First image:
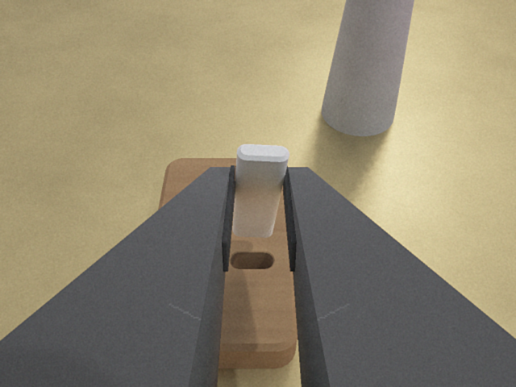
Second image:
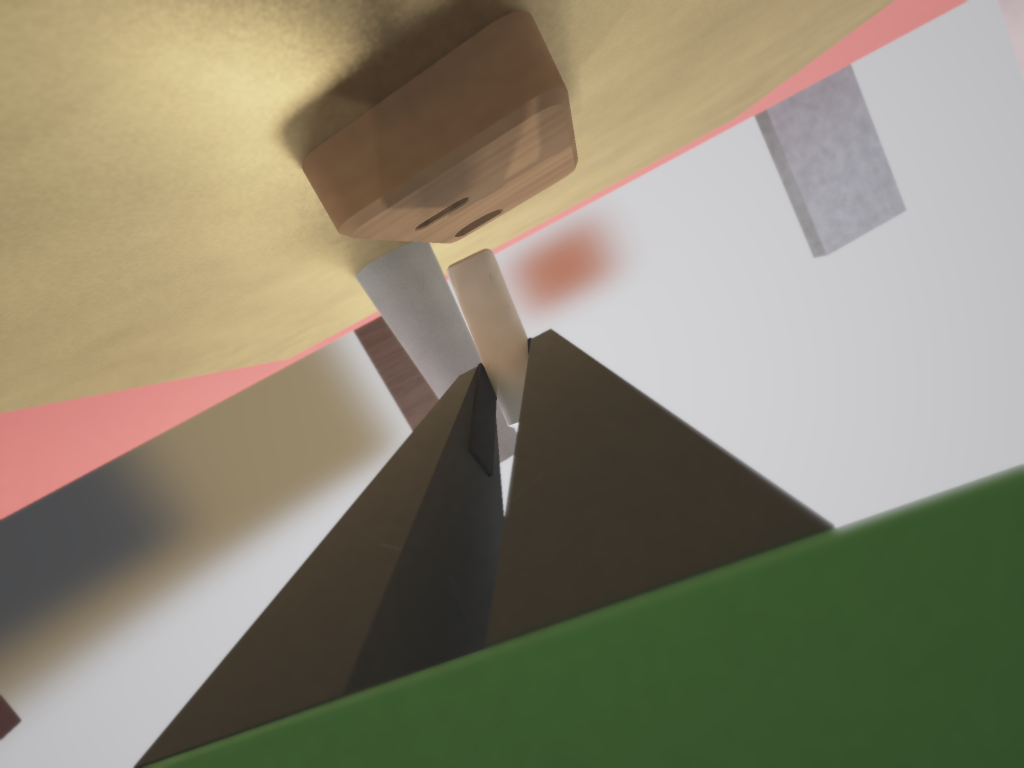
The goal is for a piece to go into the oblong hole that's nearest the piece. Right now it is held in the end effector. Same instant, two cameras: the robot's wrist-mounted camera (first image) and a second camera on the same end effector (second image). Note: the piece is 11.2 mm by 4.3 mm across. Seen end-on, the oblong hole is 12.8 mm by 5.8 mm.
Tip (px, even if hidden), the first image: (252,231)
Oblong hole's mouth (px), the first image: (251,260)
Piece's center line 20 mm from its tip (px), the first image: (257,194)
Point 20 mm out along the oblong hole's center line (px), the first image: (250,216)
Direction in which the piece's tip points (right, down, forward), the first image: [-0.07, 0.52, 0.85]
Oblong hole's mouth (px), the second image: (442,214)
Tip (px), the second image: (468,258)
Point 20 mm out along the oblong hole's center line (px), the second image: (489,301)
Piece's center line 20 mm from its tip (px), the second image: (502,344)
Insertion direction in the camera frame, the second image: [-0.47, -0.87, -0.15]
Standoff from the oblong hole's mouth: 10 mm
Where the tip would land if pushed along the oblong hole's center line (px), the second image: (445,215)
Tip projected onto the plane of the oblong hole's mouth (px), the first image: (252,251)
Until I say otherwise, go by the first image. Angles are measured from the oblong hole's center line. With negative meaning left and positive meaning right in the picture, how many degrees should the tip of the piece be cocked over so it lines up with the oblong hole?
4°
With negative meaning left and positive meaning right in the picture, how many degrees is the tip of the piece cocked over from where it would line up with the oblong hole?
-4°
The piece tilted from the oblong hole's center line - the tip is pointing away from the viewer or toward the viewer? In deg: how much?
10 degrees away
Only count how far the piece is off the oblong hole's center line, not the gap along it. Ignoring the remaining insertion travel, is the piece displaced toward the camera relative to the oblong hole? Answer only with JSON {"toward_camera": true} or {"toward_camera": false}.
{"toward_camera": false}
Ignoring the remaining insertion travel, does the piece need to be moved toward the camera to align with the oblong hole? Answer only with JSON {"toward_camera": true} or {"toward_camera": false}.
{"toward_camera": true}
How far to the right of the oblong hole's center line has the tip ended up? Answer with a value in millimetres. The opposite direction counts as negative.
0
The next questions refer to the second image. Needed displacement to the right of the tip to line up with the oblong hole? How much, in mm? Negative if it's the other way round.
0
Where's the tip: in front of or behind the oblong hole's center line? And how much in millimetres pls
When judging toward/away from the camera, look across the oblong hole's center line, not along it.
3 mm behind
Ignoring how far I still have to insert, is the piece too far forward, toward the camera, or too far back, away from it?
It's too far back.
